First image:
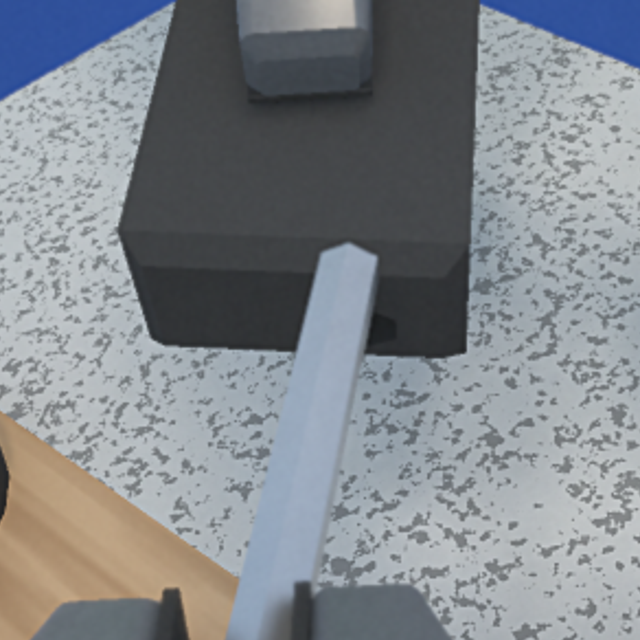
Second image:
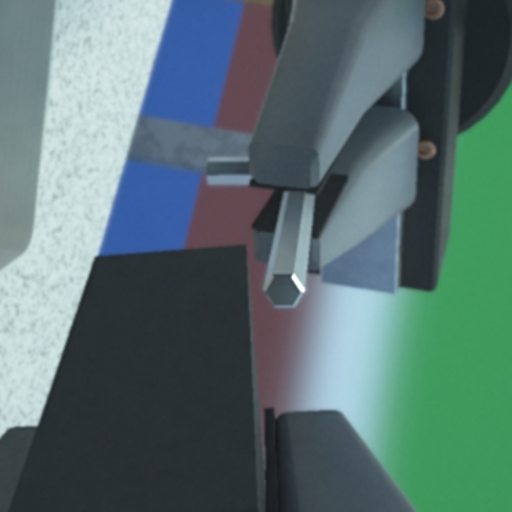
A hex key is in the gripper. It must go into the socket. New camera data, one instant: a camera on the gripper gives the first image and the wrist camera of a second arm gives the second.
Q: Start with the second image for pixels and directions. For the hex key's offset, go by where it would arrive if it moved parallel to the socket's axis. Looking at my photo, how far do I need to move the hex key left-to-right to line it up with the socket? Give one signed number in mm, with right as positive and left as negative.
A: -14.7 mm

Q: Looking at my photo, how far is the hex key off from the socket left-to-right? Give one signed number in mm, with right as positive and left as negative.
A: +14.7 mm

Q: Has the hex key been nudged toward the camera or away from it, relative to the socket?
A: Toward it

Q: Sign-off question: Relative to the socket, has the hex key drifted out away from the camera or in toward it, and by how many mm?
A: In toward the camera, 0.8 mm

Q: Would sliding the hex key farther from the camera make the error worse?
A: No

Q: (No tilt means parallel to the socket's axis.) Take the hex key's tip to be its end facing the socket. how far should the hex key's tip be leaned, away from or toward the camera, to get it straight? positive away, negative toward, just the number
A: +3°

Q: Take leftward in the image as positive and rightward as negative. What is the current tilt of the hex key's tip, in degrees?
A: 8°
